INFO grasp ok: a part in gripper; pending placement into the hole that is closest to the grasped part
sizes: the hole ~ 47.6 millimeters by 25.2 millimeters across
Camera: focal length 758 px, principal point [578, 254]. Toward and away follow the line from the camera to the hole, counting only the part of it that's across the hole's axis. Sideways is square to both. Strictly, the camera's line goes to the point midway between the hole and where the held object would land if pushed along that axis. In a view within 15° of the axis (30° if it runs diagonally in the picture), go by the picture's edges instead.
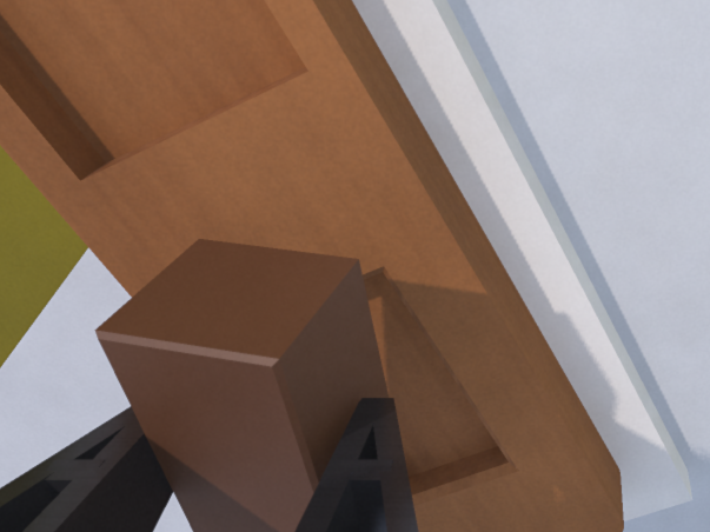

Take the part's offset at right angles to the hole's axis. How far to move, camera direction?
15.5 mm away from the camera.

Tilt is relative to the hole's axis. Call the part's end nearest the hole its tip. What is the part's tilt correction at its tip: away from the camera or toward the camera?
The tip needs 10.8° away from the camera.

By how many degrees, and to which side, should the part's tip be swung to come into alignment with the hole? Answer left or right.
9.0 degrees, left

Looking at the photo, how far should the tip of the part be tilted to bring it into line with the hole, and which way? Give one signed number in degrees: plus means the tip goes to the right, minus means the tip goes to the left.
-9.0°

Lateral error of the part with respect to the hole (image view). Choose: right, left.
Left

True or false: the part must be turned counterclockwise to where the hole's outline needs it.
True

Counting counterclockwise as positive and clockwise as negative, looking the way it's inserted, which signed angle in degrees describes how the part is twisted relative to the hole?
-24.1°
